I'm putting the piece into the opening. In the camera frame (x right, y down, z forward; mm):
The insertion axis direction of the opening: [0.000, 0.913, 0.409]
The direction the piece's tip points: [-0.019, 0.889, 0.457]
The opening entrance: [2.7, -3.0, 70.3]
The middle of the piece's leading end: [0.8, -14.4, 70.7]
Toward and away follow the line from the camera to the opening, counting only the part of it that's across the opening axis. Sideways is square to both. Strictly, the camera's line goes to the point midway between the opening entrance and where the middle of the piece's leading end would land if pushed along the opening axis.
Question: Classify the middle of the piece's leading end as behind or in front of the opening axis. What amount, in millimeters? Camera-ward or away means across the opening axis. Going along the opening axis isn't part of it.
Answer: behind, 5.0 mm
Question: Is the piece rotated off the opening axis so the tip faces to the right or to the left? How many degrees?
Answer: left, 1.1°
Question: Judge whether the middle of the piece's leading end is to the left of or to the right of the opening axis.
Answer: left
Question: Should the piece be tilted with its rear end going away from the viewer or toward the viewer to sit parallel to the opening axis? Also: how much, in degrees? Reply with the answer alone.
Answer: away, 3.1°
